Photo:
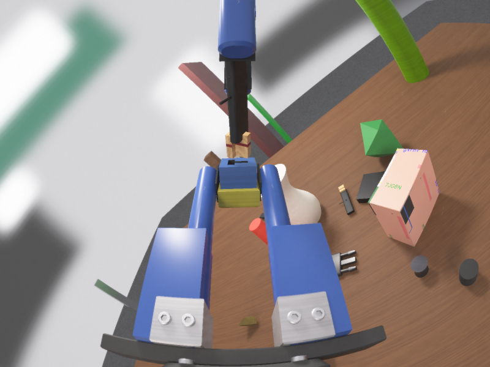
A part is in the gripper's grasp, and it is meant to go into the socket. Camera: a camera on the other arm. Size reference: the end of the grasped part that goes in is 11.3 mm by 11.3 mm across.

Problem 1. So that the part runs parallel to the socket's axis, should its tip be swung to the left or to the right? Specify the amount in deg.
1.1° left
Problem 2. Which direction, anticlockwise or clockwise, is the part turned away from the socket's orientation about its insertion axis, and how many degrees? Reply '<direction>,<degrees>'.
clockwise,28.3
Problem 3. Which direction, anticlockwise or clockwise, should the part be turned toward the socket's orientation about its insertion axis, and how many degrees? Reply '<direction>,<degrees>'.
anticlockwise,28.3
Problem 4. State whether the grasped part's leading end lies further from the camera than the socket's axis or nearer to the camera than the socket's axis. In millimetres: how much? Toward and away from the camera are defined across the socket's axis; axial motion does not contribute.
Hard to tell from this view: somewhere between 7.0 mm nearer and 3.0 mm further. I'd look again from closer, or from another side.
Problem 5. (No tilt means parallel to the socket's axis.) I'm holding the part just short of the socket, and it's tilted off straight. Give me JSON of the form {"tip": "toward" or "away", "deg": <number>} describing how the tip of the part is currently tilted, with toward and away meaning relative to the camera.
{"tip": "away", "deg": 20.9}
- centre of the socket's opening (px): (237,162)
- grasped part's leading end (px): (240,154)
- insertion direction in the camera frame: [0.02, 0.94, 0.33]
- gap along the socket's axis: 4.2 mm
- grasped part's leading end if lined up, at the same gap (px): (237,154)
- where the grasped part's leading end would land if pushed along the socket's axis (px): (240,161)
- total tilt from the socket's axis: 21.0°
